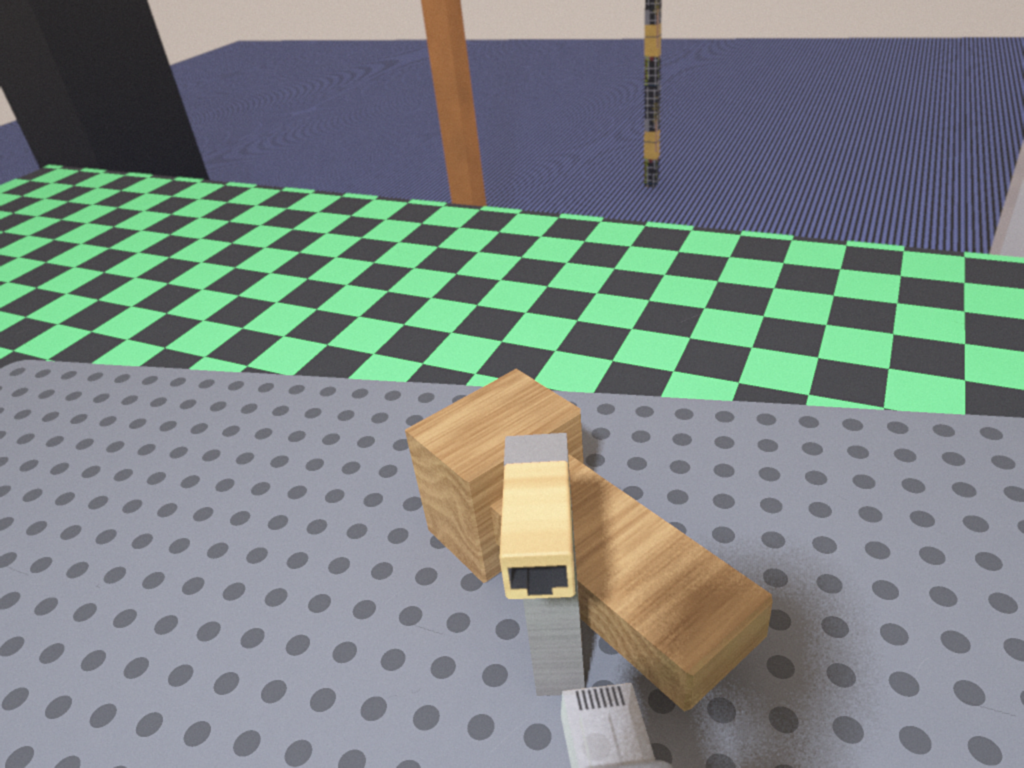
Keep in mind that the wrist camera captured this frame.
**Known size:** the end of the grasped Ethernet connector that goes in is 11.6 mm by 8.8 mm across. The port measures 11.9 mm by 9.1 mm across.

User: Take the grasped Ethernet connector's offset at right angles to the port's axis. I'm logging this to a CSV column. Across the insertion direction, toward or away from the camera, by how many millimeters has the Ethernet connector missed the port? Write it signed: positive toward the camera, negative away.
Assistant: 4.7

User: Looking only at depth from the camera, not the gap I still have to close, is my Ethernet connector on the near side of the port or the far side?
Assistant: It's on the near side.

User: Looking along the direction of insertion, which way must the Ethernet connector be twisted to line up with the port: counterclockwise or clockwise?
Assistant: counterclockwise

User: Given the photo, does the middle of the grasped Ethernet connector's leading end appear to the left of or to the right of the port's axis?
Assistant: right

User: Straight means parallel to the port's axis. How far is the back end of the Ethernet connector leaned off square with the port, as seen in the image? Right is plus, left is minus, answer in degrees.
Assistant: 9°

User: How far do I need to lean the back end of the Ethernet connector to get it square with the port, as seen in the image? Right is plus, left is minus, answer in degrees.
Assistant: -9°

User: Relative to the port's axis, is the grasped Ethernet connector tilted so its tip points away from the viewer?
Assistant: yes

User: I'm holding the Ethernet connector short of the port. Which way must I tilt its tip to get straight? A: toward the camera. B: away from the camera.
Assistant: A
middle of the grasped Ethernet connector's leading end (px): (595, 698)
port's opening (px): (538, 577)
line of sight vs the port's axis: 51°
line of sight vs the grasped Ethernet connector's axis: 57°
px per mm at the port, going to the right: 5.0
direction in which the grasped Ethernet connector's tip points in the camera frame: [-0.13, -0.53, 0.84]
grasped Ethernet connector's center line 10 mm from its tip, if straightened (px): (599, 758)
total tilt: 10°
